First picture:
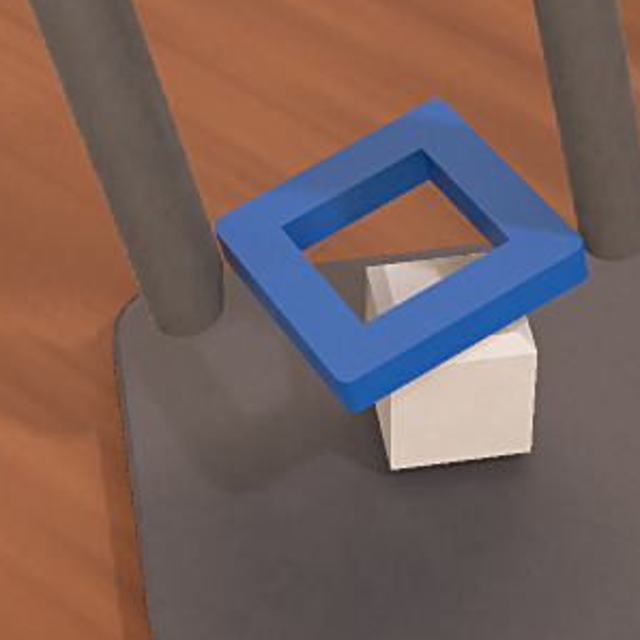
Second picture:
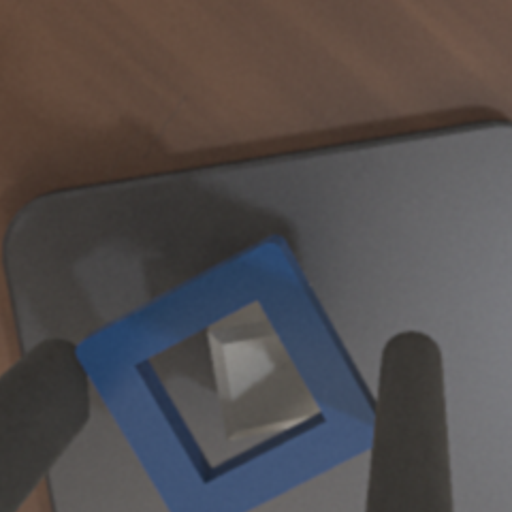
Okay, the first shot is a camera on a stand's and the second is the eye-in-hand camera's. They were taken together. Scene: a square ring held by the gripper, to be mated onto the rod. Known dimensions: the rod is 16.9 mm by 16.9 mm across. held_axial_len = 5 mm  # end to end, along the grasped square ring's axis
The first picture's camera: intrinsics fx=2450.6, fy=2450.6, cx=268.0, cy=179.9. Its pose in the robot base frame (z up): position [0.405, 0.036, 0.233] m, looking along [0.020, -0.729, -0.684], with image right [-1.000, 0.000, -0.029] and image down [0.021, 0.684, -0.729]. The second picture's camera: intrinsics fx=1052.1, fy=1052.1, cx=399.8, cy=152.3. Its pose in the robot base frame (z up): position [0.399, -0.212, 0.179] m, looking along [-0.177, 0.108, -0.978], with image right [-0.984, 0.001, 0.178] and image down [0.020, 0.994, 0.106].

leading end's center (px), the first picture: x=402, y=265
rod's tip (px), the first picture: x=450, y=298
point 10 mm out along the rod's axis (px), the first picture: x=452, y=236
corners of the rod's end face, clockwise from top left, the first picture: x=383, y=265, x=494, y=251, x=518, y=332, x=404, y=346
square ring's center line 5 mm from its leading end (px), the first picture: x=394, y=235
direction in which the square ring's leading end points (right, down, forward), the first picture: [0.22, 0.69, 0.68]
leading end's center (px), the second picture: x=237, y=379
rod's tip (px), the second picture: x=274, y=379
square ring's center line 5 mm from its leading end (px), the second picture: x=231, y=392
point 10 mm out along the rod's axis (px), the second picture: x=279, y=402
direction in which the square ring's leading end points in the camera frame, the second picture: [0.02, -0.13, 0.99]
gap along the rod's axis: 0.40 cm
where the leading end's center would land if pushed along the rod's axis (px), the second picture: x=236, y=371
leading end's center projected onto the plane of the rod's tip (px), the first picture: x=401, y=289
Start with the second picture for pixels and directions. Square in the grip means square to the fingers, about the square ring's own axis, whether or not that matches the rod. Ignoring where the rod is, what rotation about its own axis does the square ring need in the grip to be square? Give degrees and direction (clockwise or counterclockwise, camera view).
27° clockwise
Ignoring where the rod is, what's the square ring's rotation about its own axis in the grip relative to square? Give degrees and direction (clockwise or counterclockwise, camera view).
27° counterclockwise
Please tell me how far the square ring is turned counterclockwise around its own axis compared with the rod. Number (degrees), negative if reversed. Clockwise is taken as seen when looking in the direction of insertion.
+20
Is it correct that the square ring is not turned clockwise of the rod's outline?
Yes
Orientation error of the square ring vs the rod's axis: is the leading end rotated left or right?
right
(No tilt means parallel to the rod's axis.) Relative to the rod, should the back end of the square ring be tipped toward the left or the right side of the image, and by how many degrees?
Toward the right side, 11 degrees
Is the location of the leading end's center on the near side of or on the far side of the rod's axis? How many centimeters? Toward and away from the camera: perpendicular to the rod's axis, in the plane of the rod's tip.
0.22 cm to the near side
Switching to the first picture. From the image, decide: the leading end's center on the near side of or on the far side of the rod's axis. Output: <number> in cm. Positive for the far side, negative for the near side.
+0.12
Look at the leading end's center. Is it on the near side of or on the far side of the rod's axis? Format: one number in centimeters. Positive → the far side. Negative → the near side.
+0.12
